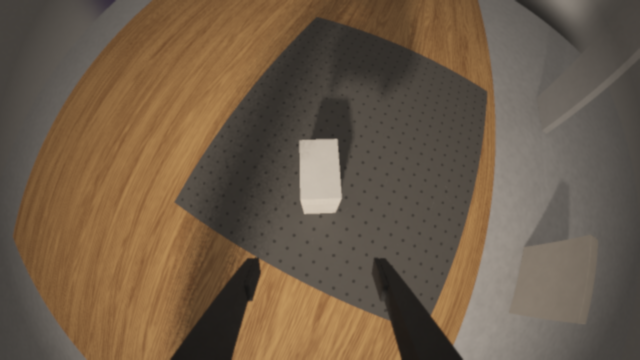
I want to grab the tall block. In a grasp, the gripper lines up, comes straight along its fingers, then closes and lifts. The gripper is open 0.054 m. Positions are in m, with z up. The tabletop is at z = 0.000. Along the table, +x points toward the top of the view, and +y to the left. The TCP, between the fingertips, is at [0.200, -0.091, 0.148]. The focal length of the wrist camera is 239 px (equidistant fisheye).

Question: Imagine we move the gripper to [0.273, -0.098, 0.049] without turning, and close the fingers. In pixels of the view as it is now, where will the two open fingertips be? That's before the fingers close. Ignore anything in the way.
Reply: [294, 182] and [351, 182]

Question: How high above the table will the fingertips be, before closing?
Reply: 0.049 m

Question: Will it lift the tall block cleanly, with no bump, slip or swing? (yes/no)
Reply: yes
